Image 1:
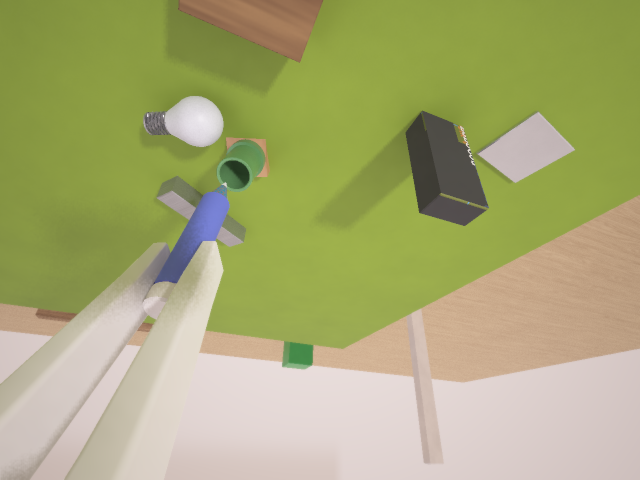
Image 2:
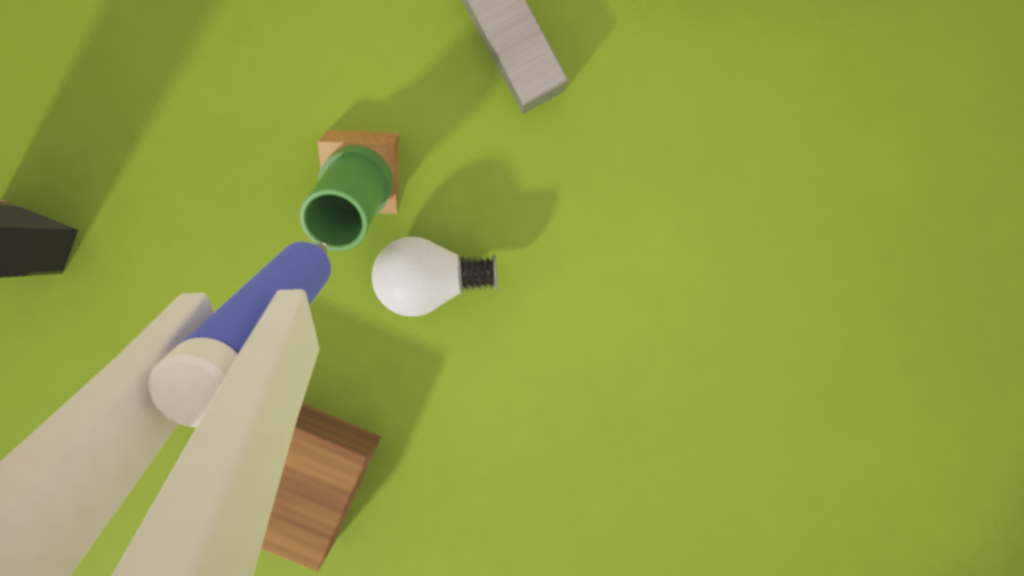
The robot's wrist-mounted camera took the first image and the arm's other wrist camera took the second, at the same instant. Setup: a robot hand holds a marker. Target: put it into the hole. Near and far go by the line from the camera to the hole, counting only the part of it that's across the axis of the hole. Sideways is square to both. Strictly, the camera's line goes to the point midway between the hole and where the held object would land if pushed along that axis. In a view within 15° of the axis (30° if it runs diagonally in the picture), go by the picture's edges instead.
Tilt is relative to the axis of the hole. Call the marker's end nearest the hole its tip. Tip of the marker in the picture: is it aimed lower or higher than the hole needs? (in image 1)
higher

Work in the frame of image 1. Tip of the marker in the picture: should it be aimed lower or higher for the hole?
lower

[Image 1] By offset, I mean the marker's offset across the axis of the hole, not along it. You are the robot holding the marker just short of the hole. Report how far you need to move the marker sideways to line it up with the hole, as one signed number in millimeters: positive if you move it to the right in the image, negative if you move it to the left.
+1.2 mm
